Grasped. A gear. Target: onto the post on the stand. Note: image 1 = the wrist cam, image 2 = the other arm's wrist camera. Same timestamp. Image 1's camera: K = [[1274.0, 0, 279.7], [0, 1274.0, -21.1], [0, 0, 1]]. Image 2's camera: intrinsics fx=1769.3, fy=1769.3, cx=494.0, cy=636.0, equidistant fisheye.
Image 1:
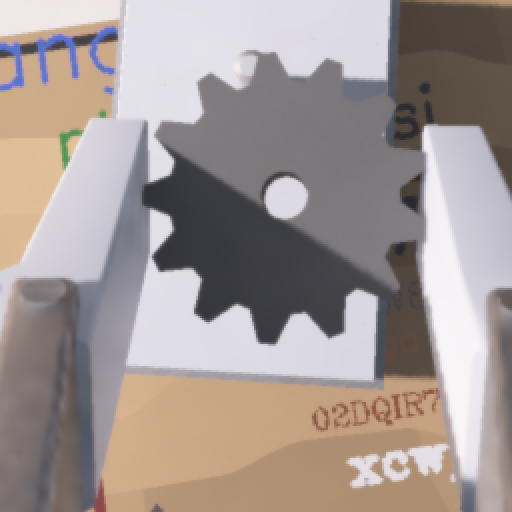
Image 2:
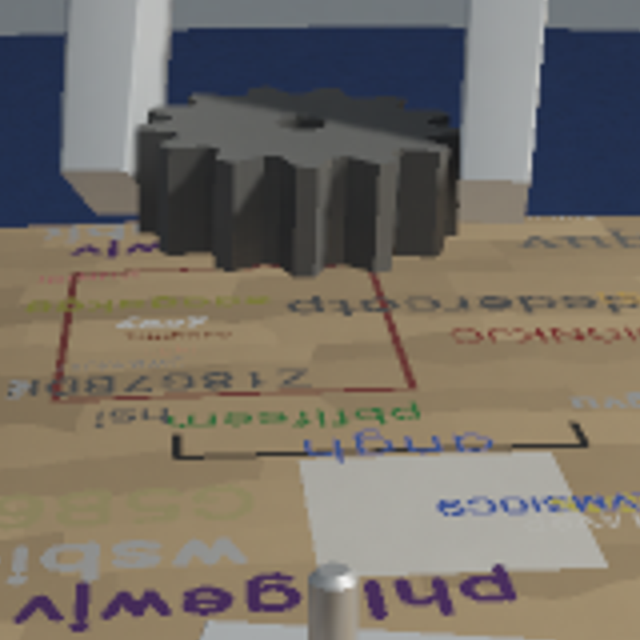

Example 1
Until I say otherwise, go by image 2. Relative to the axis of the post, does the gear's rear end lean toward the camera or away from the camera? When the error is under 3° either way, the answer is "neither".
neither
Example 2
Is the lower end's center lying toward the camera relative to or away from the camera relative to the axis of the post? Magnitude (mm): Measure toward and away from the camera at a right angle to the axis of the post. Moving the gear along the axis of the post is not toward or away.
23.5 mm away
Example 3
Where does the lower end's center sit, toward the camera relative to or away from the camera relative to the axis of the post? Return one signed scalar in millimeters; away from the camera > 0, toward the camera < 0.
+23.5
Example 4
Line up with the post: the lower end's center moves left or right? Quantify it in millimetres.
4.3 mm right
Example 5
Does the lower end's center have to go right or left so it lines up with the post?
Right
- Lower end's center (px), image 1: (286, 199)
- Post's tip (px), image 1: (250, 65)
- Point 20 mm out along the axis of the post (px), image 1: (247, 50)
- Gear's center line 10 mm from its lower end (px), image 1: (284, 195)
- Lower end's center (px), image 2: (297, 225)
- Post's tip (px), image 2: (333, 569)
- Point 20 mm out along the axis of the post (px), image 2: (334, 409)
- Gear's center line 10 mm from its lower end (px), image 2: (300, 145)
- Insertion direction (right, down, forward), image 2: [-0.04, 0.87, 0.49]
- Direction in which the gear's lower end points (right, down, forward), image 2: [-0.07, 0.86, 0.51]
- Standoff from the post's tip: 34.4 mm
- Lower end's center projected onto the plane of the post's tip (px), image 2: (297, 485)
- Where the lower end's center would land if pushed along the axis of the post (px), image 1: (286, 202)
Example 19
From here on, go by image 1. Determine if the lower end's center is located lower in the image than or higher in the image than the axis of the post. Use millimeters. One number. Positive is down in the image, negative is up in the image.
+23.2
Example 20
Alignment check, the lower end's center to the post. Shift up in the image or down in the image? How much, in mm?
23.2 mm up
